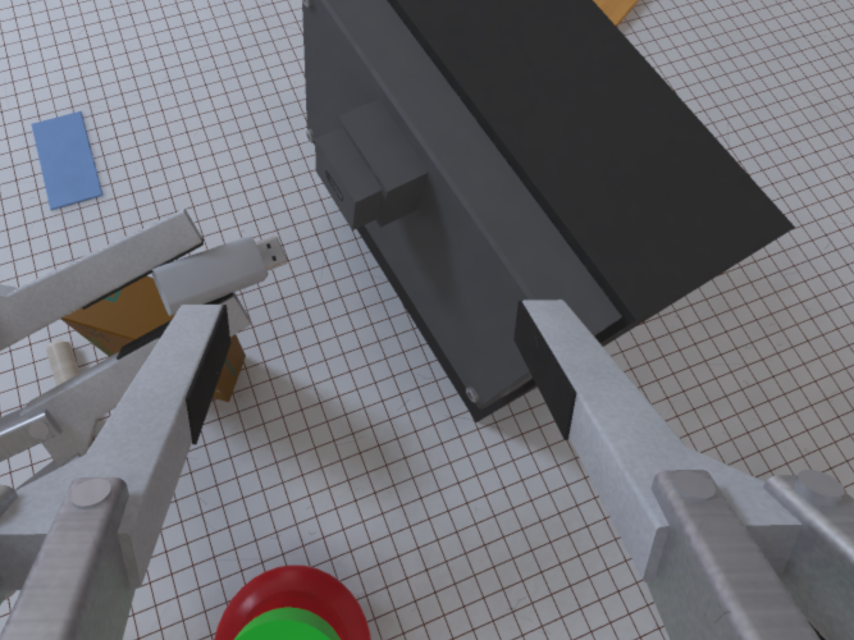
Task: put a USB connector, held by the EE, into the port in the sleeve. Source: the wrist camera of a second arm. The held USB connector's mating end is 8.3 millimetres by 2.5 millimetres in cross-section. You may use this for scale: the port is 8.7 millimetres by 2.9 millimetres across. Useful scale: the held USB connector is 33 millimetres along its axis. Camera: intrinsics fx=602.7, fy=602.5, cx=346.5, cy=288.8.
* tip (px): (281, 249)
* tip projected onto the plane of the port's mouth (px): (346, 218)

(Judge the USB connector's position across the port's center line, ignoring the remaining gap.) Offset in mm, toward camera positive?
-2.6 mm

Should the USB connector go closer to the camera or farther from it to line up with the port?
Closer
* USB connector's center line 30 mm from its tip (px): (174, 288)

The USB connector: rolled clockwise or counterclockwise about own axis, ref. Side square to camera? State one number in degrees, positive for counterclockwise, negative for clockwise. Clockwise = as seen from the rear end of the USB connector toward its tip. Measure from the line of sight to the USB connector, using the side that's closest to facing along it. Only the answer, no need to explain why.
11.9
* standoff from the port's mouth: 20.0 mm
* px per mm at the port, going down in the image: 3.8
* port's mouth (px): (334, 185)

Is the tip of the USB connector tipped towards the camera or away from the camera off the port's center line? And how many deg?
away, 11.1°

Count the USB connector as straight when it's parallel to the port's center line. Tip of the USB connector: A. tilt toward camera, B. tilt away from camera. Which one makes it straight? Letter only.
A
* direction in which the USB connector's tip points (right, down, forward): [0.85, -0.35, 0.40]

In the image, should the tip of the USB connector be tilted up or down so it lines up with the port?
up

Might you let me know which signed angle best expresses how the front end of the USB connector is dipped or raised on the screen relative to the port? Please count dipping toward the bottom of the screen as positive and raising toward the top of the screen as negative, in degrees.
+5.8°

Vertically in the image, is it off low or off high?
Low

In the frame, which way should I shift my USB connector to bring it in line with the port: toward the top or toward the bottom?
top

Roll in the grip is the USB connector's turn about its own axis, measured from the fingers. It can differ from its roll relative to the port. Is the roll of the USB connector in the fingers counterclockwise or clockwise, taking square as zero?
counterclockwise
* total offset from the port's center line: 9.8 mm
